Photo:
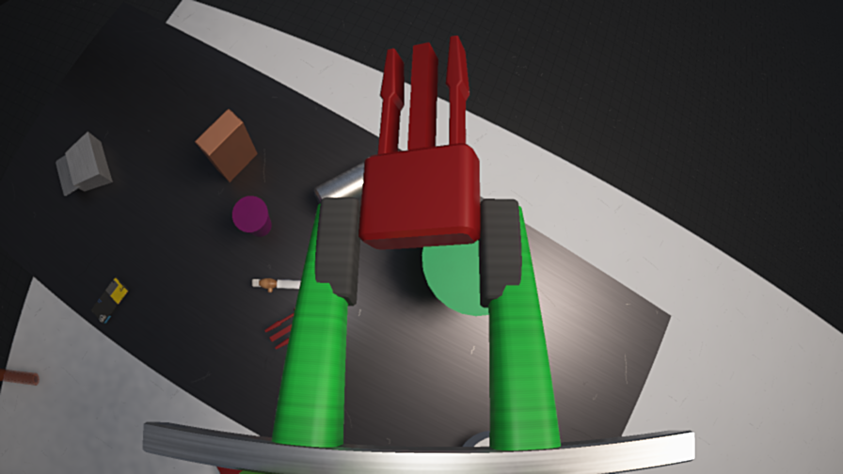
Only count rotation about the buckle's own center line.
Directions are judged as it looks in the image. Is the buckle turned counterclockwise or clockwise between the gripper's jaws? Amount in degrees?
20° counterclockwise
